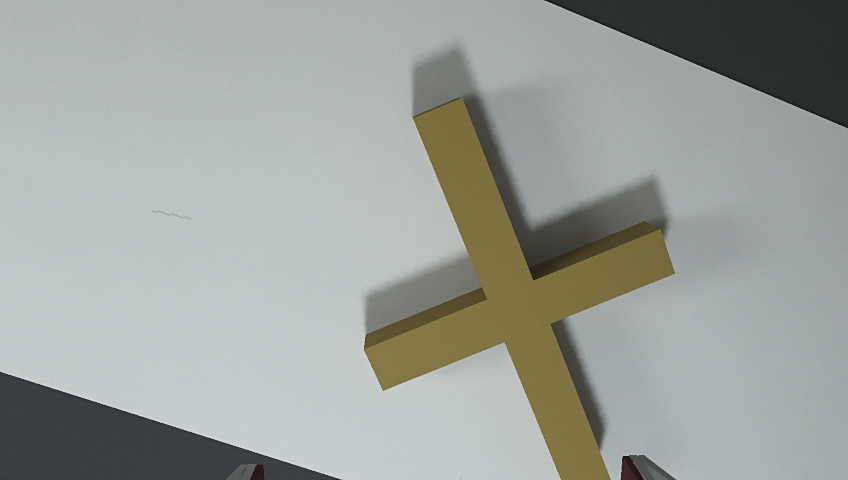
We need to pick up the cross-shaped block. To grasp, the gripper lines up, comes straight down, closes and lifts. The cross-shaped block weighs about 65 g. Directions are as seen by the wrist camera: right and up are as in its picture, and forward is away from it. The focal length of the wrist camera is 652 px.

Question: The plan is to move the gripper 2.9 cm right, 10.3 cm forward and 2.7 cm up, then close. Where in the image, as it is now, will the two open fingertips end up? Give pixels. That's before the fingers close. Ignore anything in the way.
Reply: (408, 308) and (616, 306)

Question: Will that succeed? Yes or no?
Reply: Yes
